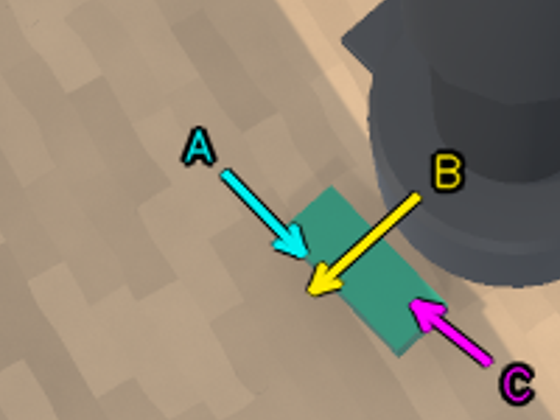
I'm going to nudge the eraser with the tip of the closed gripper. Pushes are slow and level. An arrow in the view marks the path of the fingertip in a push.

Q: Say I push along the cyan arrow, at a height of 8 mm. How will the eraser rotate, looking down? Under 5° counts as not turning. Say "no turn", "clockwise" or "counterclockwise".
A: counterclockwise
